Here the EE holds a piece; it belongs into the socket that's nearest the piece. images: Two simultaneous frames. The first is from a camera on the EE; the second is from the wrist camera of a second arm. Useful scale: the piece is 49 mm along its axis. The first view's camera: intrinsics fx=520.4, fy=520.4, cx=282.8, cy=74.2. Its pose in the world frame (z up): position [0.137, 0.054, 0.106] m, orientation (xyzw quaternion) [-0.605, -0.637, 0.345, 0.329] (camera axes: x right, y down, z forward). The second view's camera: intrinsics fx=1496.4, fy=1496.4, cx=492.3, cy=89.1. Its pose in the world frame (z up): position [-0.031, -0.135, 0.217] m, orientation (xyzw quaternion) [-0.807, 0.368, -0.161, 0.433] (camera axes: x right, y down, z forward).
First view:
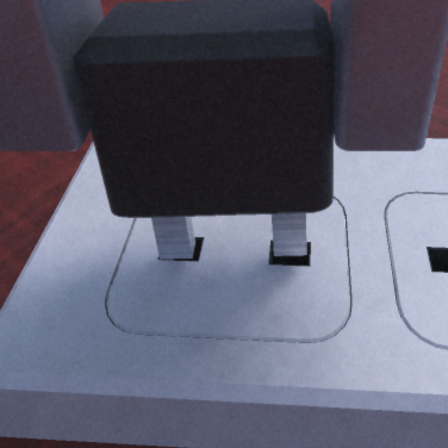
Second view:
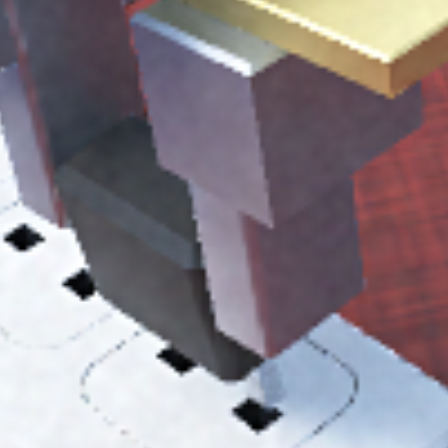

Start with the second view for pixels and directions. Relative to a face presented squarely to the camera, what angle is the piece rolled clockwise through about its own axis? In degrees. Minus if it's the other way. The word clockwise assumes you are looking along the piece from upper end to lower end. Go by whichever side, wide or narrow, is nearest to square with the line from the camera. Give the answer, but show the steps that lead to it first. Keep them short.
Across its lower end, its midline runs from (216, 375) to (232, 361)
Square to the camera, that would run from (213, 372) to (234, 364)
So it's rolled about 29° counterclockwise
Answer: -29
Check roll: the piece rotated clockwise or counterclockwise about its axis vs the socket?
Counterclockwise
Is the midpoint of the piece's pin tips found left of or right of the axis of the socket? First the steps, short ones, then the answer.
Lower end at (224, 368), socket at (218, 384)
Gap along the axis ≈ 2.4 mm
Pushed straight in, it lands at (226, 377)
Its miss has a component of 9.4 px right
Scale that way ≈ 5.6 px/mm
Offset = 9.4 / 5.6 = 1.7 mm
Answer: Right
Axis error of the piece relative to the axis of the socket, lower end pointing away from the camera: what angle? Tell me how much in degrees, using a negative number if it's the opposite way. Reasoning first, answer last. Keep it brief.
Lower end at (224, 368)
30 mm back along its center line: (187, 256)
If it were straight, that would be at (195, 243)
The difference has a component of 9.9 px toward the camera
At about 3.73 px/mm, that's 9.9 / 3.73 = 2.7 mm
Its upper end leans asin(2.7 / 30) = 5° that way, so its lower end points away from the camera
Answer: 5
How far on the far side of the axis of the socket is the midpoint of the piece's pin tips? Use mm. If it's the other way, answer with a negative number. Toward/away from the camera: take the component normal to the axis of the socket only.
1.1
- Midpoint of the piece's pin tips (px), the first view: (234, 251)
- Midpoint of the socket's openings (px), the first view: (235, 250)
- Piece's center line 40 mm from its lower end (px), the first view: (213, 68)
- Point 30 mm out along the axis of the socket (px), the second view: (189, 260)
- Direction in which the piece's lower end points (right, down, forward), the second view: [0.09, 0.75, 0.65]
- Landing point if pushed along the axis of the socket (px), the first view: (234, 259)
